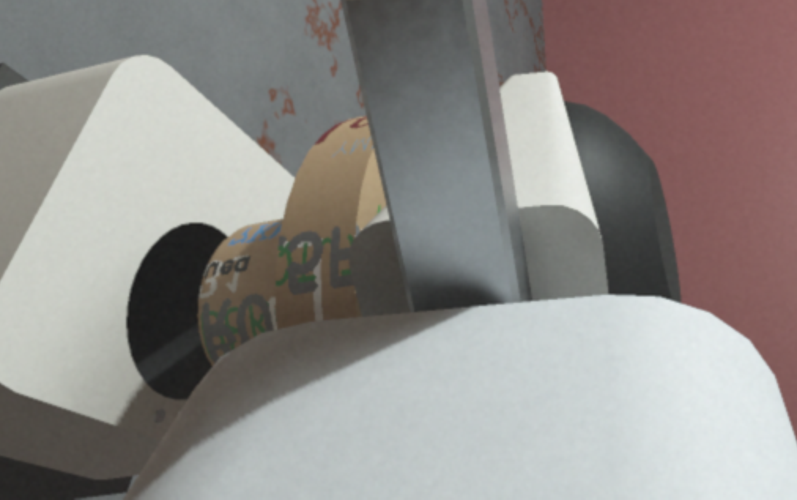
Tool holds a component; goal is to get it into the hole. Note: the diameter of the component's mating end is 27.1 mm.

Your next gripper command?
Move the component 1 mm up in the image and 3 mm towards the camera. Then guide it straight in.
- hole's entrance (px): (195, 306)
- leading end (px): (250, 302)
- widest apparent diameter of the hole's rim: 179 px
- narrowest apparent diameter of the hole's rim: 121 px
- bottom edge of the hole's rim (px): (194, 397)
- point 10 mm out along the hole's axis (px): (245, 297)
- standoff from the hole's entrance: 9 mm
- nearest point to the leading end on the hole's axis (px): (238, 299)
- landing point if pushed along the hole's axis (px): (208, 310)
